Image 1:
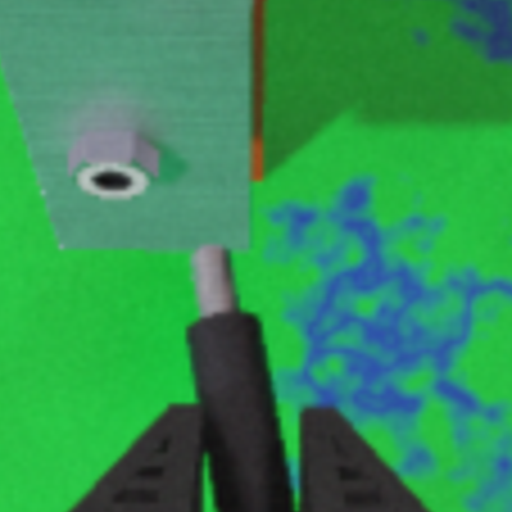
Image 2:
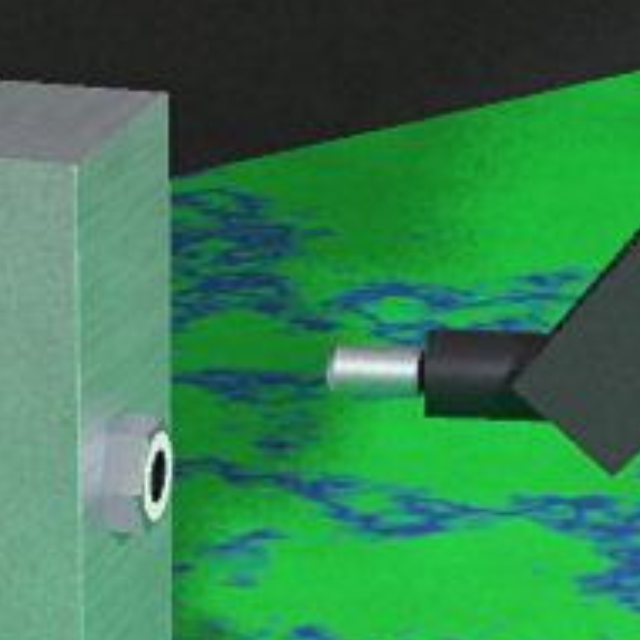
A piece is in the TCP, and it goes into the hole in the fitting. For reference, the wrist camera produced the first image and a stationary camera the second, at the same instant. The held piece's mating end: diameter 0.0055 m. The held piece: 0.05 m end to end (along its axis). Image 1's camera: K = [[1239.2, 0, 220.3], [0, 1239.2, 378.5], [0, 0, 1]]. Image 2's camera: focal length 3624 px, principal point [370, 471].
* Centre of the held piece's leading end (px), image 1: [209, 250]
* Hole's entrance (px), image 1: [112, 180]
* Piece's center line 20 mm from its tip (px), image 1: [234, 391]
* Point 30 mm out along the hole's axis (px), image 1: [102, 376]
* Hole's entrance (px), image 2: [157, 476]
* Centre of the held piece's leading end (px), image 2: [328, 369]
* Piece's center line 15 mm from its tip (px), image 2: [462, 374]
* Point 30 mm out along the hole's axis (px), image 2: [420, 503]
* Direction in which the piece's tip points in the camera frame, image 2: [-1.00, -0.04, 0.06]
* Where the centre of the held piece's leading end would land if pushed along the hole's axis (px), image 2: [196, 356]
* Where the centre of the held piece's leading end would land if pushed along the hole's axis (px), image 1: [212, 147]

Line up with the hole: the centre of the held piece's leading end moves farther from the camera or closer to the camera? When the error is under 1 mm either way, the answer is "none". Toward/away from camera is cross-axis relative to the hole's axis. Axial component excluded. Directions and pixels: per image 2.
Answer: Closer

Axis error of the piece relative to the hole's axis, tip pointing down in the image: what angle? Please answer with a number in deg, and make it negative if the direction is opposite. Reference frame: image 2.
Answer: 3

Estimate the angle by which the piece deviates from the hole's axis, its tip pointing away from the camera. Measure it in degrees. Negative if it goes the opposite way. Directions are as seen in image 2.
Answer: -10

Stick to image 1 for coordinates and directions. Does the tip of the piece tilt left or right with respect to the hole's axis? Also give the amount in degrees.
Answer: 10 degrees left

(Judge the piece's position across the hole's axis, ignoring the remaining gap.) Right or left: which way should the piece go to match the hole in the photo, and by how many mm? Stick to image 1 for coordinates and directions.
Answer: Left, 13.7 mm

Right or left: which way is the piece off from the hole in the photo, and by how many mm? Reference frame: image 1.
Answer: Right, 13.7 mm
